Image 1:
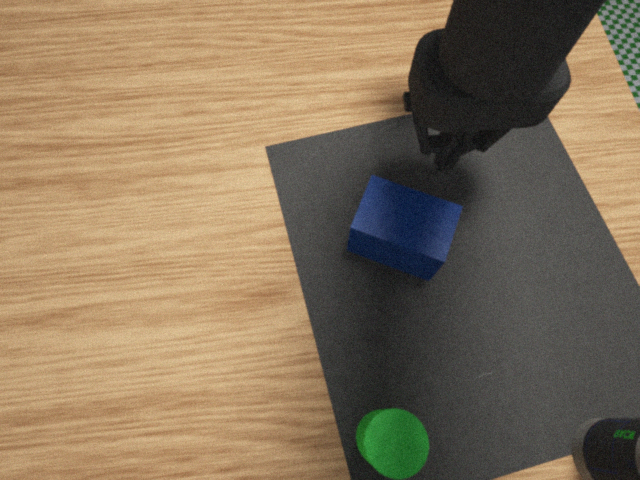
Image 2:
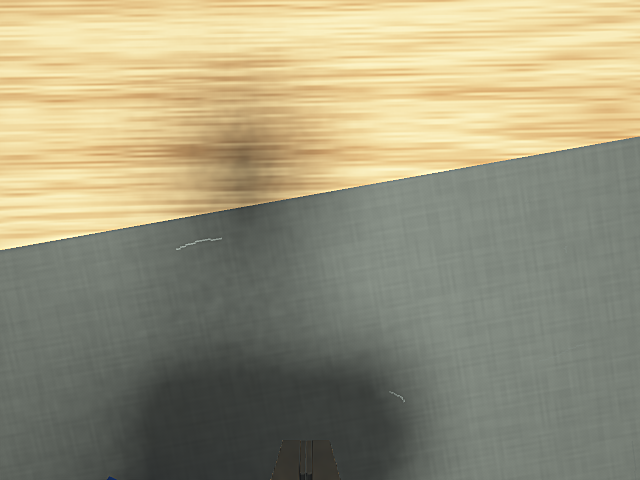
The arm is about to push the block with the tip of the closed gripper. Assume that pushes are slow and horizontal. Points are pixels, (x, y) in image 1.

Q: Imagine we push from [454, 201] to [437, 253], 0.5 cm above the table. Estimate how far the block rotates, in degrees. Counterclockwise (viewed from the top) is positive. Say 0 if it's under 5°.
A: -43
